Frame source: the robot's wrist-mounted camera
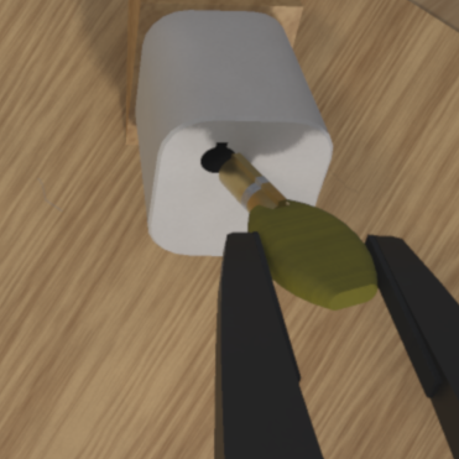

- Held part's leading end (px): (232, 171)
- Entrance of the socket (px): (218, 160)
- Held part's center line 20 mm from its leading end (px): (288, 229)
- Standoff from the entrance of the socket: 0.13 cm
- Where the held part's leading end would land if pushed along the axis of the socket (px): (231, 166)
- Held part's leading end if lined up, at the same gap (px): (219, 164)

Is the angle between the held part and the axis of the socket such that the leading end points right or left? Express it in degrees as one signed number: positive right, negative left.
-21

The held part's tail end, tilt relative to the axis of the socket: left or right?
Right

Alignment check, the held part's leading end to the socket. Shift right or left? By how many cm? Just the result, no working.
Left, 0.23 cm

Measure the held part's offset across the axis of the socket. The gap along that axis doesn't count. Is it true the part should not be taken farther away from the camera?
Yes

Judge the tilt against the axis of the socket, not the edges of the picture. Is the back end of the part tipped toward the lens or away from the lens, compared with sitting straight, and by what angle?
Toward the lens, 2°
